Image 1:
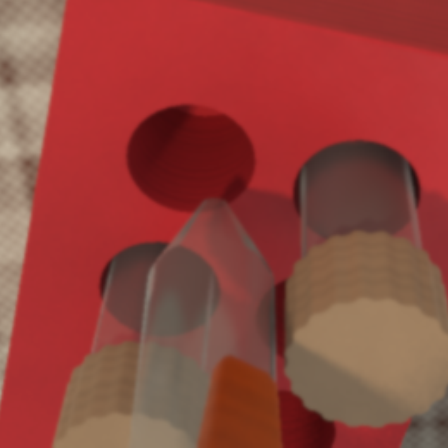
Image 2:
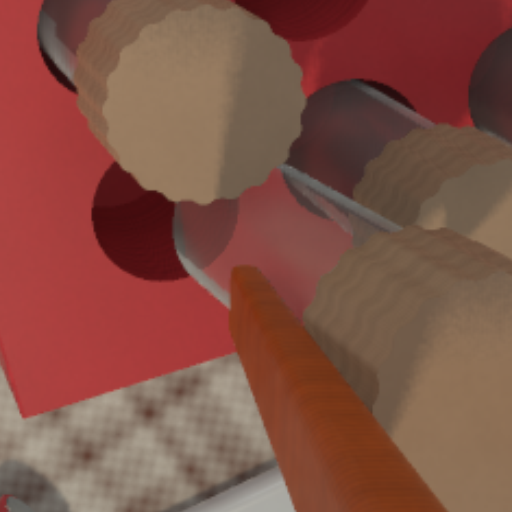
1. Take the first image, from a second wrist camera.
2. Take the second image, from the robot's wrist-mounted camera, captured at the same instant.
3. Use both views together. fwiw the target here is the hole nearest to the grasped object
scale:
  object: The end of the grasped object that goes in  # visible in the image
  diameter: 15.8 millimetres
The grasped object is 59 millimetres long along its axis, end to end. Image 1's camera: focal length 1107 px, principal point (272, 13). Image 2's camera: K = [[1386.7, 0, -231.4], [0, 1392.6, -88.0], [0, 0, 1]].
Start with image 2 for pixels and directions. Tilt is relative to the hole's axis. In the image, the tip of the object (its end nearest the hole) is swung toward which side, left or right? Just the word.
left
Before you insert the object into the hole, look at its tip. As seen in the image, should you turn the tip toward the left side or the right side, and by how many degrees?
The right side, 3.2 degrees
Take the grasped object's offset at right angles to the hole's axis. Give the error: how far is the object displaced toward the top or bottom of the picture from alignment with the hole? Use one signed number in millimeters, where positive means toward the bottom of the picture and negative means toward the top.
-5.0 mm
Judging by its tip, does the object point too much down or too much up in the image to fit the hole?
down
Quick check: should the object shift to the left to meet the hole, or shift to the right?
It should shift to the left.
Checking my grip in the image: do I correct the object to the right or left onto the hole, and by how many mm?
Left, 1.1 mm
